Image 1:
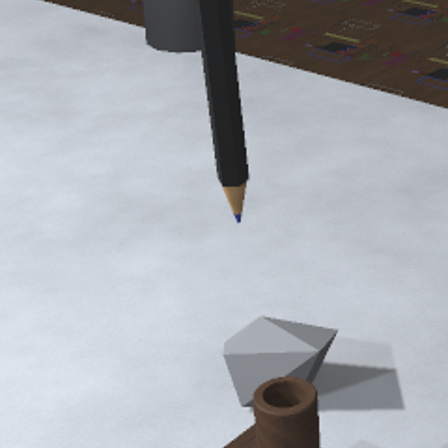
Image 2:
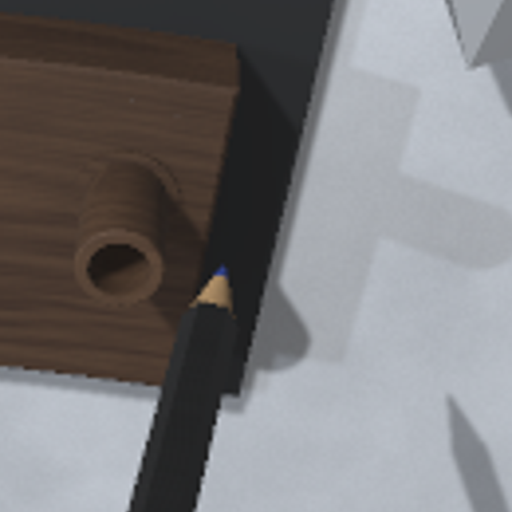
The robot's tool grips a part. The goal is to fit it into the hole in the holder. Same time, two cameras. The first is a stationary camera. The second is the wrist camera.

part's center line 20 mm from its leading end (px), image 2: (201,356)
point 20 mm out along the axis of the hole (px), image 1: (279,320)
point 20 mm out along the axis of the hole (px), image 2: (113,336)
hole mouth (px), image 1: (285,394)
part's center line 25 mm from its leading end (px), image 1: (228,134)
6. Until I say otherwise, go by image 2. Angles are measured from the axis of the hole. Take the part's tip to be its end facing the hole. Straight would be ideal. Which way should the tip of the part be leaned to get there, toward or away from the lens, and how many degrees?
Away from the lens, 4°
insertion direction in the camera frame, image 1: [0.05, 0.91, 0.41]
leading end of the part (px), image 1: (238,222)
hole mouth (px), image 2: (119,270)
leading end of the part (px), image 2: (223,268)
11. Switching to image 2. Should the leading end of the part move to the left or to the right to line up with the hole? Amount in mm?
left, 16 mm
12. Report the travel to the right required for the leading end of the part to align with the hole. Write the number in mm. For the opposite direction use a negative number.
-16
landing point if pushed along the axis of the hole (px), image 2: (220,163)
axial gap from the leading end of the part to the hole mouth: 33 mm
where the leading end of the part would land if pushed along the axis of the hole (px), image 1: (248,338)
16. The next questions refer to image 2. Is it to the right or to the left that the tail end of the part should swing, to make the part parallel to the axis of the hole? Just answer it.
right
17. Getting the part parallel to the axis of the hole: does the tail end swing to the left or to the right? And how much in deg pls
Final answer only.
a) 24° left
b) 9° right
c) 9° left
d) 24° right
b
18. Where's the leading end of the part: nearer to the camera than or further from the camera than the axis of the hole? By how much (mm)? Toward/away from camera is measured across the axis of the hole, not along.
nearer, 21 mm
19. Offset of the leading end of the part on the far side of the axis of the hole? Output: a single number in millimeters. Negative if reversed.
-21
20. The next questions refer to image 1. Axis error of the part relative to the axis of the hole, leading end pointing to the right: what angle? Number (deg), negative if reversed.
2
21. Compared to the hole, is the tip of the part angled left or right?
Right.
